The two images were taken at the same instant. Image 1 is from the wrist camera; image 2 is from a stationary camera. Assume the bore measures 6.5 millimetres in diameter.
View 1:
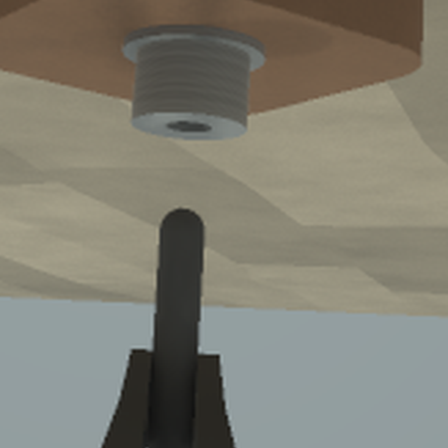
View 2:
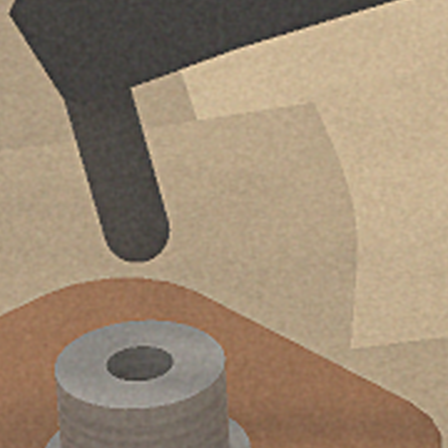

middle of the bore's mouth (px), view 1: x=188, y=127
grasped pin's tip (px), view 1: x=183, y=208
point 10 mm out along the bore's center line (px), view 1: x=183, y=197
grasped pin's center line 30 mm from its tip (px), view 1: x=170, y=430
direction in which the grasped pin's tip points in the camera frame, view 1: [0.06, -1.00, 0.07]
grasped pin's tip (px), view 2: x=144, y=258
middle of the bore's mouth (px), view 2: x=139, y=363
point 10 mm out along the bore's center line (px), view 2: x=133, y=273
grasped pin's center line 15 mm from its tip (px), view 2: x=104, y=118
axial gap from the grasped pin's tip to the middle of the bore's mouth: 11.8 mm
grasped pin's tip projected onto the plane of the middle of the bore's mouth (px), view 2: x=152, y=364
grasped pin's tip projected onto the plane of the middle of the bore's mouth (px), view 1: x=189, y=125
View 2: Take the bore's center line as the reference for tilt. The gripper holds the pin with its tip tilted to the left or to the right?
The tip is tilted to the right.
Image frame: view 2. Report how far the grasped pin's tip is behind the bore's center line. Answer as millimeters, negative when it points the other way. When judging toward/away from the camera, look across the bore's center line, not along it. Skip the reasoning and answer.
-0.4
